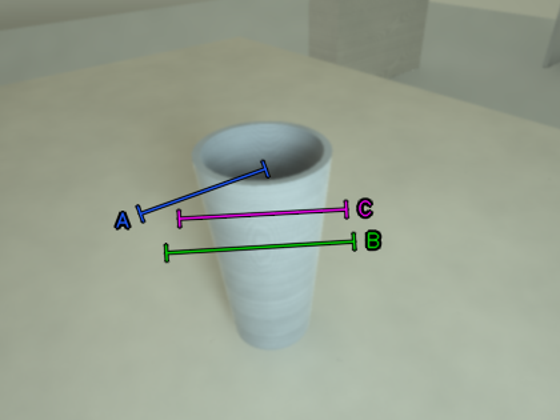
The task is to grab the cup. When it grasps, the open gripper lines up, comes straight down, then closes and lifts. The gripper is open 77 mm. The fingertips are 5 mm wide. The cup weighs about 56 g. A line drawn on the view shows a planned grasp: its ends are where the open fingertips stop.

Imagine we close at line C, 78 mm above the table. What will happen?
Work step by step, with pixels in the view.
Open fingertips: (179, 218) and (346, 209)
Way in: clear.
The fingers overlap it by 31 mm from their tips.
Width at the pads: 57 mm
Once gripped, the pads press on it head-on.
Weight: about 56 g
Center of mass: (268, 246), 6 mm horizontally from the middle of where it's gripped
The pads can hold that.
Answer: It's held firmly, and lifts cleanly.
